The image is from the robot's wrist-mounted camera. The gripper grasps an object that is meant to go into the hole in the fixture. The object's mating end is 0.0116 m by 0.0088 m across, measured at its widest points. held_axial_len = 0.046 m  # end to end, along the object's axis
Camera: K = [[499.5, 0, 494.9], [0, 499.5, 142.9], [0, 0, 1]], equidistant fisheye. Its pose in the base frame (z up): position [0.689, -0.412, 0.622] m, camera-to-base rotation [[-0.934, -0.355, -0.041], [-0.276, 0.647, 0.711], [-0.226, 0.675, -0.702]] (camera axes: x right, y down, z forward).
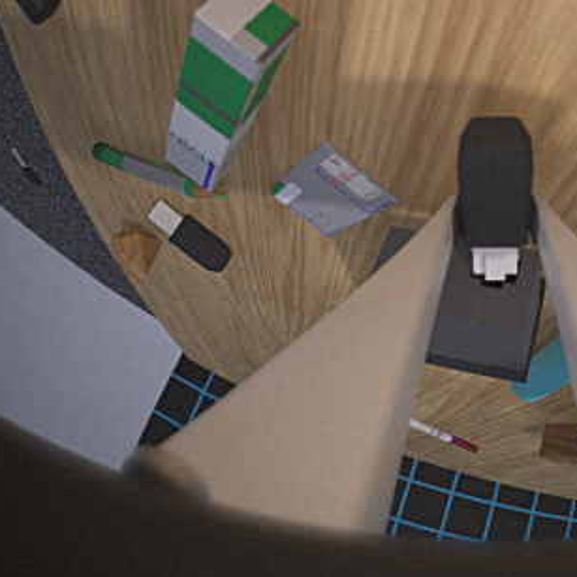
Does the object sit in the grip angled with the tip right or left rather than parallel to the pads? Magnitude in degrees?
0°

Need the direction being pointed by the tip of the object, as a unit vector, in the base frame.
[-0.31, 0.95, 0.11]

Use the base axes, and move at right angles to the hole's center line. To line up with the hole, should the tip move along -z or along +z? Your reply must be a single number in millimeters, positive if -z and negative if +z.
-0.1

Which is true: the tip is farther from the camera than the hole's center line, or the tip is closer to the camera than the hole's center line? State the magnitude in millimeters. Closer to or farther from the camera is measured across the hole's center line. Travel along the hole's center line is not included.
Farther, 0.1 mm

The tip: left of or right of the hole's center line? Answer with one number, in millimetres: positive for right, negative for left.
0.0

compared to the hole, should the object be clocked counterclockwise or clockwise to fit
clockwise

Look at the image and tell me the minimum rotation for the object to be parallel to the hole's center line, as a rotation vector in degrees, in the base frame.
[-6, -2, 2]

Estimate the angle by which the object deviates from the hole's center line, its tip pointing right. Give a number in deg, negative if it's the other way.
-4

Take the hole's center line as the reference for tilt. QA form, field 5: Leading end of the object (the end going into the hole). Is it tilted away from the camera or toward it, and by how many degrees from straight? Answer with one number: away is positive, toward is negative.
-5°

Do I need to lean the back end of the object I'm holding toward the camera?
Yes.

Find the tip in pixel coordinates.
(495, 264)

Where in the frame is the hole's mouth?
(495, 269)

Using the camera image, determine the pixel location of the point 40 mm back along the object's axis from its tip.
(495, 152)

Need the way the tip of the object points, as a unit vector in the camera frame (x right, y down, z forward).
[0.00, 0.79, 0.61]

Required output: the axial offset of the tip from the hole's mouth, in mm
2.2 mm

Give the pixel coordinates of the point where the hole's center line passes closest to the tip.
(495, 264)

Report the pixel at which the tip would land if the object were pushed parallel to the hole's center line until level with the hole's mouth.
(495, 268)
